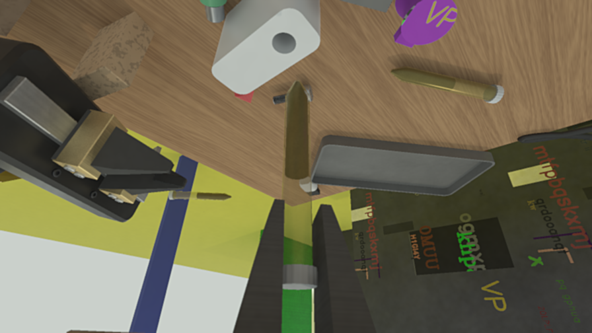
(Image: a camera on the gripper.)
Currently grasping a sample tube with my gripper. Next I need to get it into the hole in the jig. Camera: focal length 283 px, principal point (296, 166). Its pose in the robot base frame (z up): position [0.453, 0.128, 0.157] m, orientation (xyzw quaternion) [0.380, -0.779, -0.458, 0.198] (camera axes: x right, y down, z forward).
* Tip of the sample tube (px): (297, 82)
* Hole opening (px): (284, 43)
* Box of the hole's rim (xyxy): [271, 32, 296, 53]
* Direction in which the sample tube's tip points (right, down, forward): [0.01, -0.86, 0.51]
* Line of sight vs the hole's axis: 37°
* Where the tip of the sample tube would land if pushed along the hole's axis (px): (299, 50)

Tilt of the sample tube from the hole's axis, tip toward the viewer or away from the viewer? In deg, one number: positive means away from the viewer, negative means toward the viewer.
0

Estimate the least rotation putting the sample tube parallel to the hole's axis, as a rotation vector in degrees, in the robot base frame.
[-1, 1, 0]

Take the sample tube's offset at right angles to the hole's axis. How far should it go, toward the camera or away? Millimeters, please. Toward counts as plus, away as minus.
+4 mm

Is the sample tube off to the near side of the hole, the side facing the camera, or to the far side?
far

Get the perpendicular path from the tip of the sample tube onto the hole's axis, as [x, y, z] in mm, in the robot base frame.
[8.7, 3.9, 0.0]

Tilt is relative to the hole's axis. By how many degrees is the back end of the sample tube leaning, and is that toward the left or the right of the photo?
2°, toward the right.

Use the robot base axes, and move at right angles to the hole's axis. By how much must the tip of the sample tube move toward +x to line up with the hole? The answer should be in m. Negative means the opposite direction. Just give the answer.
0.009

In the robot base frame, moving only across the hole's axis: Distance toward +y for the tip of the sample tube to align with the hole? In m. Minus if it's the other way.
0.004
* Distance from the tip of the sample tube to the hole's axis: 0.010 m
